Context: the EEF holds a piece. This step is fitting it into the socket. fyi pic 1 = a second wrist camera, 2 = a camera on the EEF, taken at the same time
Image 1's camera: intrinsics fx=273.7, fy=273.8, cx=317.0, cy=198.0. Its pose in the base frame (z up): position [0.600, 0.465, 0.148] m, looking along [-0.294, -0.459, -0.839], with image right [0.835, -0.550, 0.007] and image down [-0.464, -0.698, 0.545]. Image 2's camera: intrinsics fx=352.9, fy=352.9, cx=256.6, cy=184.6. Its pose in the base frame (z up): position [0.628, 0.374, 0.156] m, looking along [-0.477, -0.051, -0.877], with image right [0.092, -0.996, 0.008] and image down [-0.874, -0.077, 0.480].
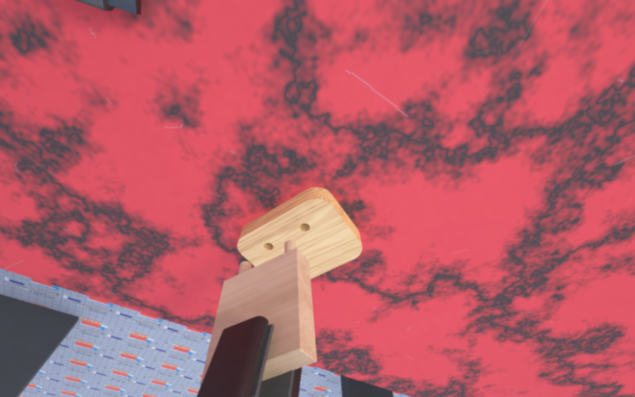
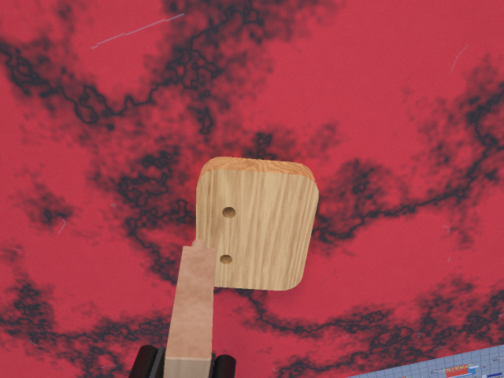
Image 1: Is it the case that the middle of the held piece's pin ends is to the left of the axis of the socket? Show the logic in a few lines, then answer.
Tip at (267, 253), socket at (286, 237)
Gap along the axis ≈ 24.7 mm
Pushed straight in, it lands at (273, 225)
Its miss has a component of 14.7 px to the left
Scale that way ≈ 1.58 px/mm
Offset = 14.7 / 1.58 = 9.3 mm
Answer: Yes

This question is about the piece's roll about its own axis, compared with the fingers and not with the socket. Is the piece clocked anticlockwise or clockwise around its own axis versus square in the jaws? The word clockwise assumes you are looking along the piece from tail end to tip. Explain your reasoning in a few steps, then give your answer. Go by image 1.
Across its tip, its midline runs from (241, 266) to (294, 241)
Square in the fingers, that would run from (243, 267) to (293, 239)
So it's rolled about 4° clockwise
Answer: Clockwise

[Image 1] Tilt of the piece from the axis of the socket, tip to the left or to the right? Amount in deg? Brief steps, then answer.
Tip at (267, 253)
30 mm back along its center line: (263, 301)
If it were straight, that would be at (258, 300)
The difference has a component of 5.6 px to the right
At about 2.2 px/mm, that's 5.6 / 2.2 = 2.5 mm
Its tail end leans asin(2.5 / 30) = 5° that way, so its tip points to the left
Answer: 5 degrees left

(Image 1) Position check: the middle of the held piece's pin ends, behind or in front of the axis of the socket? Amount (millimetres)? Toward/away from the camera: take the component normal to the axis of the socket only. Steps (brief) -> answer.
Image 1: tip at (267, 253), socket at (286, 237)
Image 2: tip at (196, 271), socket at (227, 236)
Let g be the gap along the axis, d the offset away from image 1's camera, and s the offset to the right in image 1
s ≈ -9.3 mm
In image 1 it looks 10.2 mm out along the axis: 0.66 g + 0.75 d + 0.03 s = 10.2
In image 2 it looks -12.0 mm across the axis (right is positive): 0.73 d + 0.68 s = -12.0
Solving: g = 24.7 mm, d = -7.8 mm
Answer: 7.8 mm in front
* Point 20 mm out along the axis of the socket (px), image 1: (283, 259)
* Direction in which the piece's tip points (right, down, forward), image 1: [-0.09, -0.57, 0.81]
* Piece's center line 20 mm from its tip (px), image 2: (192, 305)
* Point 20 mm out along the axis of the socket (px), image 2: (224, 263)
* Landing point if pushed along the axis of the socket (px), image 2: (203, 237)

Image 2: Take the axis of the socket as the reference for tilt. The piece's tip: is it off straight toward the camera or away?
Away, by 3°.

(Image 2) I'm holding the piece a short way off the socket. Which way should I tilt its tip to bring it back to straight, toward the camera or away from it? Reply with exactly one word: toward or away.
toward
